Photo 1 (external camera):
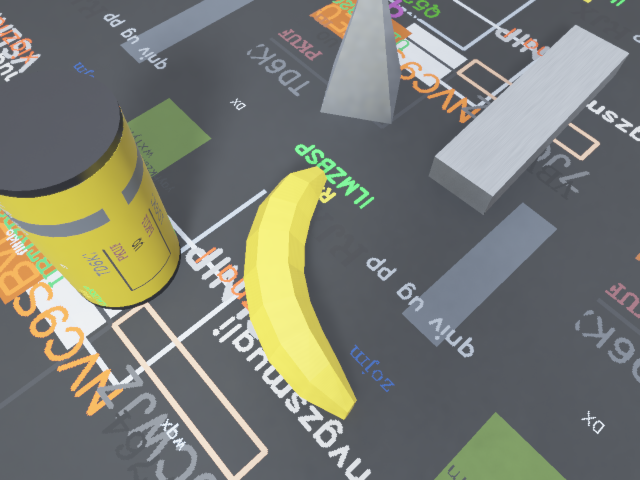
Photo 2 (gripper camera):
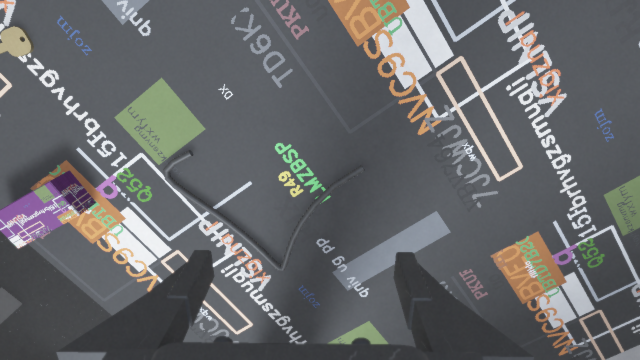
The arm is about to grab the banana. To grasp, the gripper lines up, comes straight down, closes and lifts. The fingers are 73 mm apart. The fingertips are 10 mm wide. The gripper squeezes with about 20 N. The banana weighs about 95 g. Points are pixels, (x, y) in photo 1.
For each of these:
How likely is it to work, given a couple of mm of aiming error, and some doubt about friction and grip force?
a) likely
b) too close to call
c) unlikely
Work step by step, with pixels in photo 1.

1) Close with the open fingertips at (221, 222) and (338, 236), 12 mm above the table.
Way in: clear.
The fingers overlap it by 18 mm from their tips.
Width at the pads: 34 mm
Once gripped, the pads press on it head-on.
Weight: about 95 g
Center of mass: (288, 275), 33 mm horizontally from the middle of where it's gripped
The pads can hold that.
Answer: a
